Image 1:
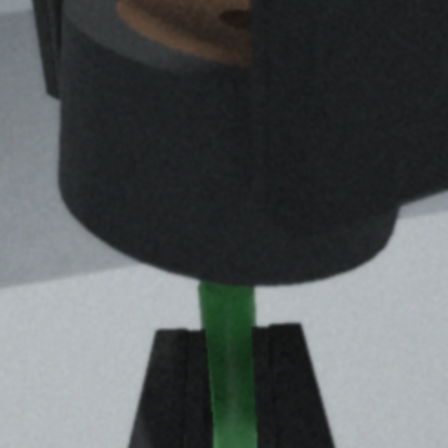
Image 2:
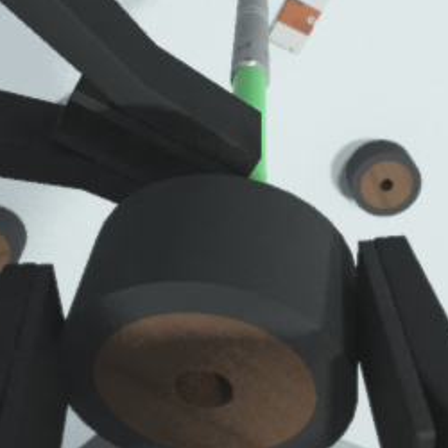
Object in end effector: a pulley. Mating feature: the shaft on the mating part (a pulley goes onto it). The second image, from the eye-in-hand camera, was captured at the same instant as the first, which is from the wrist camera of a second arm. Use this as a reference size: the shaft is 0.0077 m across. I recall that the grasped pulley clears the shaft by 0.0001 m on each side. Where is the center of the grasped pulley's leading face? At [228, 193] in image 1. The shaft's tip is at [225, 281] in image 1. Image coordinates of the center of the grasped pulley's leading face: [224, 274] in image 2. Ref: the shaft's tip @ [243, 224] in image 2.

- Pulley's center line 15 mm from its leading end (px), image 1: [247, 75]
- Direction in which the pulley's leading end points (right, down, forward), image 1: [-0.15, 0.85, 0.51]
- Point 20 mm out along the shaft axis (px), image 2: [240, 297]
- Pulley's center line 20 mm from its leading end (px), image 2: [205, 382]
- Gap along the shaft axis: 14.6 mm
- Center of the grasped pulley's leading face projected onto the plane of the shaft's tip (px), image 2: [228, 222]
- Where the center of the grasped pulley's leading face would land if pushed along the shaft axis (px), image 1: [234, 291]

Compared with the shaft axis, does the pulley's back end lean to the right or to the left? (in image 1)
Right

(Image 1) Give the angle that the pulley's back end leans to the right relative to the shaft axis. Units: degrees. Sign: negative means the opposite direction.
+11

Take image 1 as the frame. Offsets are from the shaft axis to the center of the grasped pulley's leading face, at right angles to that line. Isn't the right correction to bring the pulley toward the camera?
No

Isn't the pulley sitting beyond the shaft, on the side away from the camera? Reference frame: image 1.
No

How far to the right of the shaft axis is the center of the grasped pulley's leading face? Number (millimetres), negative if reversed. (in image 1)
+1.1

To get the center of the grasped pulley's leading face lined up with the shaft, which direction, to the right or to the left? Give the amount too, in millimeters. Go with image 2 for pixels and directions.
Right, 2.6 mm
